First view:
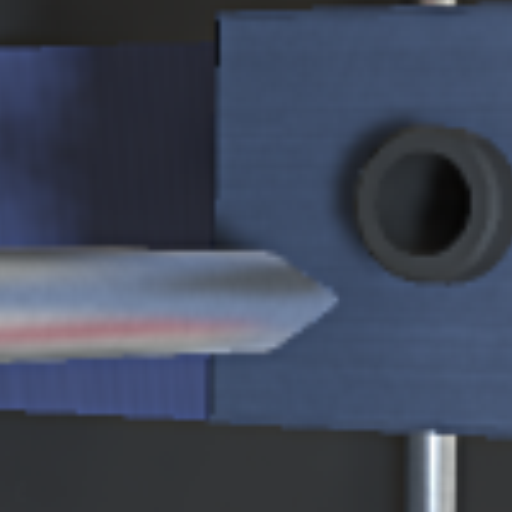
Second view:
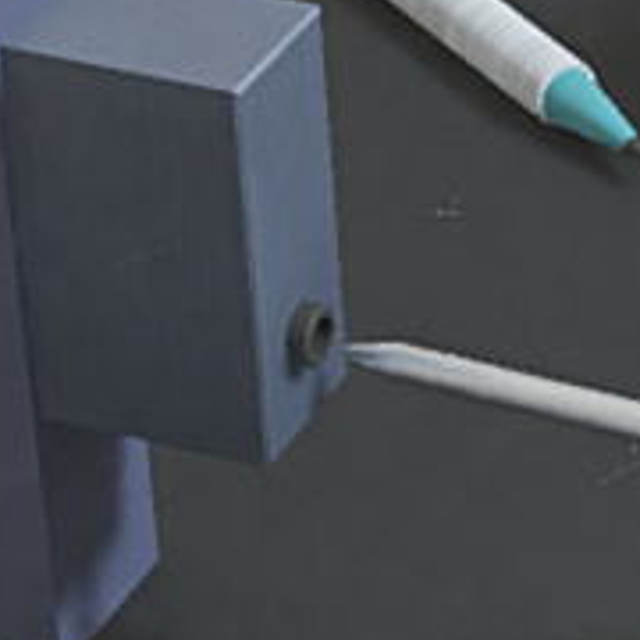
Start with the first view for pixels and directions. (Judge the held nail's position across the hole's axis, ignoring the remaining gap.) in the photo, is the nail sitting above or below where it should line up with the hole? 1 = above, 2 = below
2
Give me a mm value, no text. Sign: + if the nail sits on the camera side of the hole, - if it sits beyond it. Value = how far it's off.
-5.3
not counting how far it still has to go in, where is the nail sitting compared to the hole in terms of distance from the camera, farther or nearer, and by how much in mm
farther, 5.3 mm
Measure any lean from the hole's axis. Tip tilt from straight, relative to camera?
3° toward the camera.
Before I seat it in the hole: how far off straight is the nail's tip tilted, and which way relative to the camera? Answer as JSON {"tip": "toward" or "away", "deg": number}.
{"tip": "toward", "deg": 3}
